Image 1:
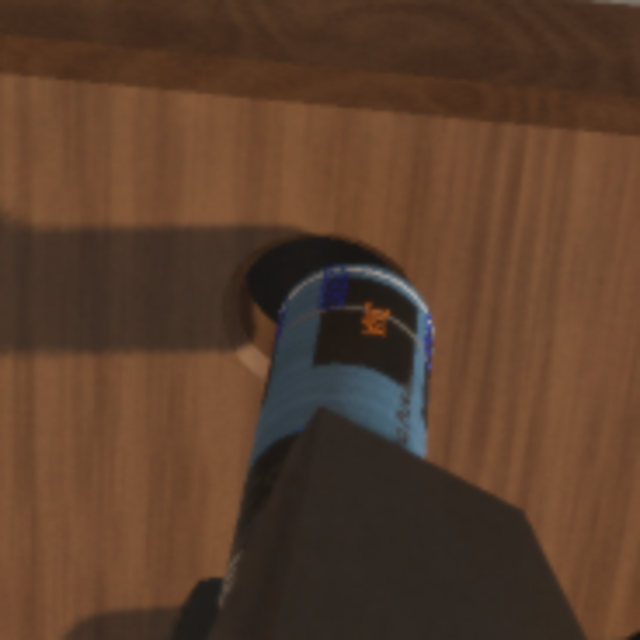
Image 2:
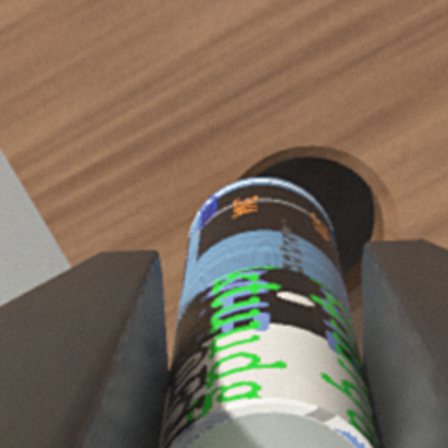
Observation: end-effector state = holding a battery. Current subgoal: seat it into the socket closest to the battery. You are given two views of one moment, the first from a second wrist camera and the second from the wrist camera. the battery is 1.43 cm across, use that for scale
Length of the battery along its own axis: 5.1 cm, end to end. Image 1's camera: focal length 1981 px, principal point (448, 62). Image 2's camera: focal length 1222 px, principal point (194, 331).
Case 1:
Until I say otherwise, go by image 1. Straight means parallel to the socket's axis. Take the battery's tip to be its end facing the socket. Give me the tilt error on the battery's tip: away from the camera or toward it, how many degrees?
Away from the camera, 4°

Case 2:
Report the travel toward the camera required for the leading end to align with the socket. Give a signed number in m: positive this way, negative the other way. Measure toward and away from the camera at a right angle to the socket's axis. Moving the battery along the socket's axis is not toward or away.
-0.0043
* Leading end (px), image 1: (355, 329)
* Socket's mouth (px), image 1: (321, 316)
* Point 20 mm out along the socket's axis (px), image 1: (303, 448)
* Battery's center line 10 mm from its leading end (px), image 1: (347, 389)
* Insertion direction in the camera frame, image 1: [0.02, -0.46, 0.89]
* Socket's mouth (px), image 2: (307, 237)
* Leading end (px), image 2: (261, 247)
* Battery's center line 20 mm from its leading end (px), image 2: (263, 323)
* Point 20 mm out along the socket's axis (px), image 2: (331, 296)
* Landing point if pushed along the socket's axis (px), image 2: (256, 227)
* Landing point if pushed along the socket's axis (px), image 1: (360, 283)
